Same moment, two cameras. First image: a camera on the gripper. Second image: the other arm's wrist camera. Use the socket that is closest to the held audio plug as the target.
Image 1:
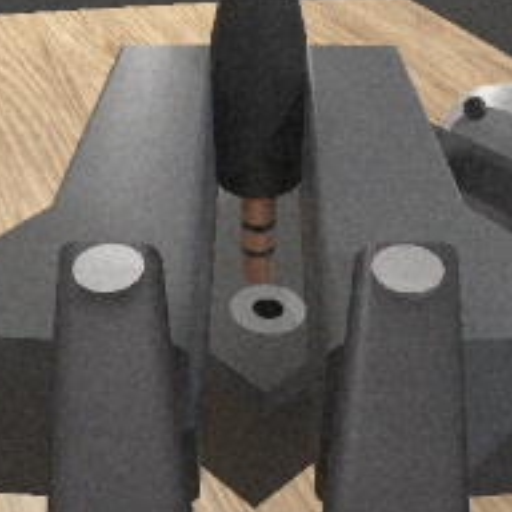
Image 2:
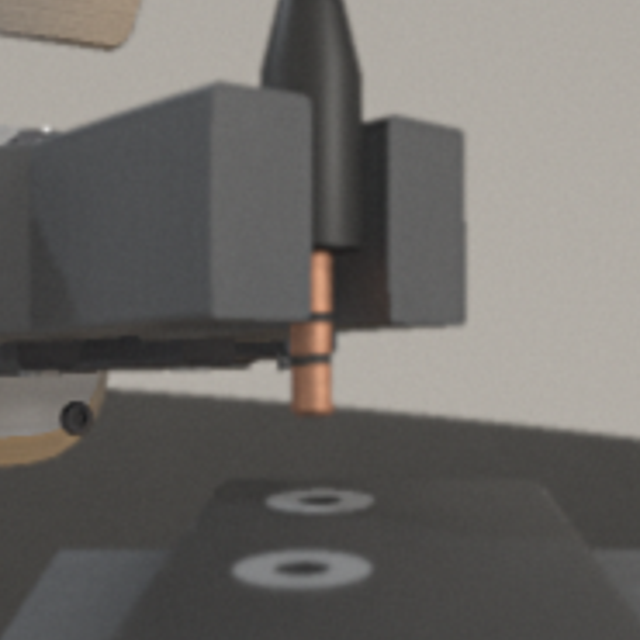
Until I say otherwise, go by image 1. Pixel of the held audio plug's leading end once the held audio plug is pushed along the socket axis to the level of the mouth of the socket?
x=254, y=323

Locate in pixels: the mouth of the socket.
x=268, y=308

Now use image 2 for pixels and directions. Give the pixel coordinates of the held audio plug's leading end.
x=312, y=415

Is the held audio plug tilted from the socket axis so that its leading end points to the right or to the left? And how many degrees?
0°

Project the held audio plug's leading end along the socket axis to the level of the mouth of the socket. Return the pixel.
x=313, y=493

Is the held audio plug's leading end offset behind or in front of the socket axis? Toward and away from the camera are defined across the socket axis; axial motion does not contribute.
behind

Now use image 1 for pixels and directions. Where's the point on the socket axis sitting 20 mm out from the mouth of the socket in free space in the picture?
x=281, y=160

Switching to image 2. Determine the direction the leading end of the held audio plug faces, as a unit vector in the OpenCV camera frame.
[0.01, 0.98, 0.20]

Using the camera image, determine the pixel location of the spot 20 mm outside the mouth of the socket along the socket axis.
x=317, y=257

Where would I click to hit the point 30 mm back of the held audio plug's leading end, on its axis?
x=310, y=67

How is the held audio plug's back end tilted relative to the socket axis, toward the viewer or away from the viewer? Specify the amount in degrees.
away, 6°

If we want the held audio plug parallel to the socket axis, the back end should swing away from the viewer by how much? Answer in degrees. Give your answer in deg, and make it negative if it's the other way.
-6

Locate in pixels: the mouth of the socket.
x=319, y=500

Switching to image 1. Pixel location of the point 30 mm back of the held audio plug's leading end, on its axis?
x=258, y=28

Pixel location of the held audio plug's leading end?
x=258, y=277

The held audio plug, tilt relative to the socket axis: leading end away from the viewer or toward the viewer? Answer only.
away

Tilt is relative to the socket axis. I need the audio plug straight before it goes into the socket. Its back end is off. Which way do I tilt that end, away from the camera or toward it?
Away from the camera.
